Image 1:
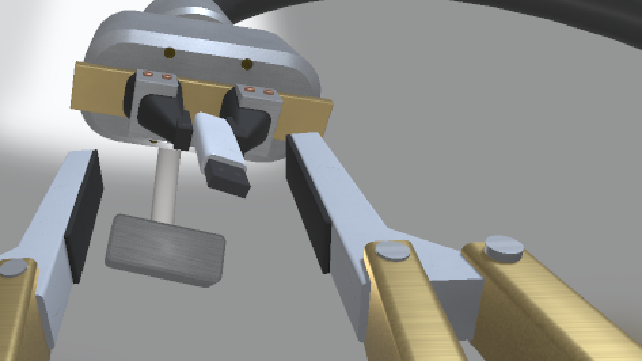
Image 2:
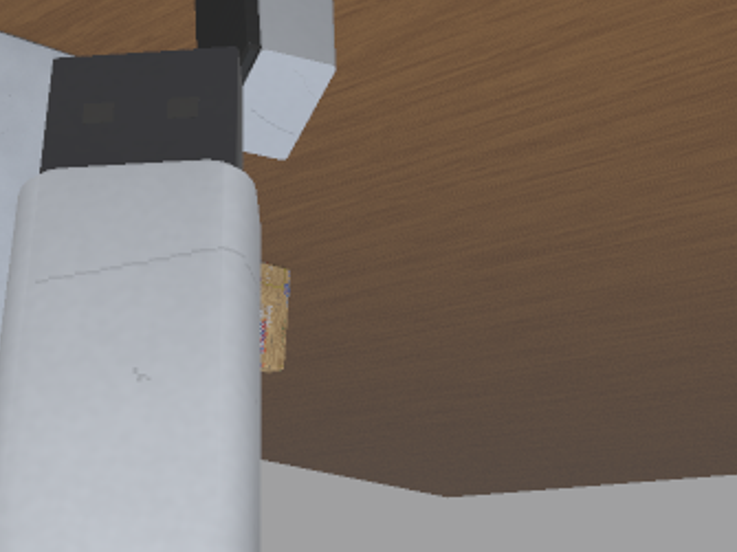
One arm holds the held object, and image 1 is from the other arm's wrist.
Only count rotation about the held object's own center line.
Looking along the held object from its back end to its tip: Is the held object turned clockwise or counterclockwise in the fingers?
counterclockwise
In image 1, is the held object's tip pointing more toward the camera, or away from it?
toward
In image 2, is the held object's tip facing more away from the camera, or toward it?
away
